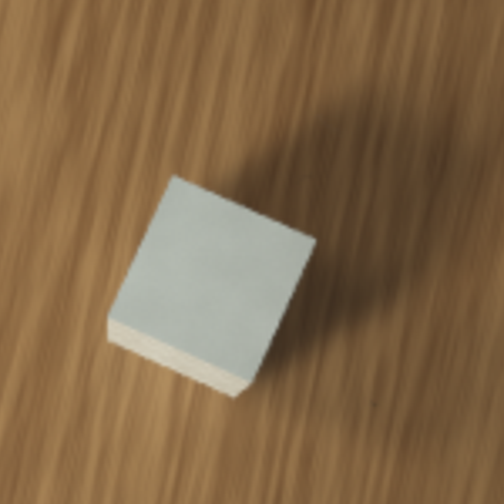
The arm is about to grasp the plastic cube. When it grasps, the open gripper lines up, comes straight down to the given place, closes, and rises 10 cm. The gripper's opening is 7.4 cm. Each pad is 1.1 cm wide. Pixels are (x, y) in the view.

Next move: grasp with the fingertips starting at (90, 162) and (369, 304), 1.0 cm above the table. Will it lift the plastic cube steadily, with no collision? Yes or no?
Yes
